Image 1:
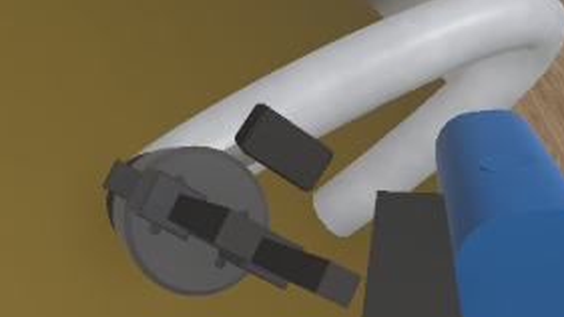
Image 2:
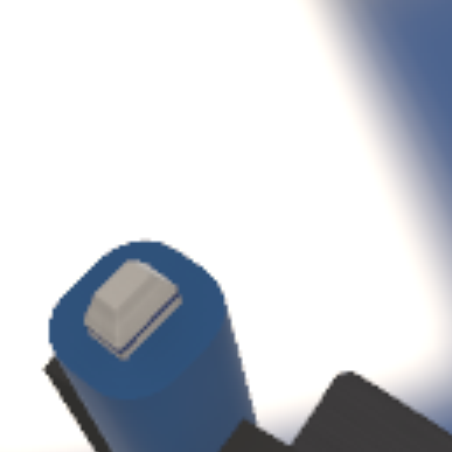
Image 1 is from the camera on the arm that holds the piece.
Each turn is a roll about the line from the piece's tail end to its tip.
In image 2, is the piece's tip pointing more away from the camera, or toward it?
Toward
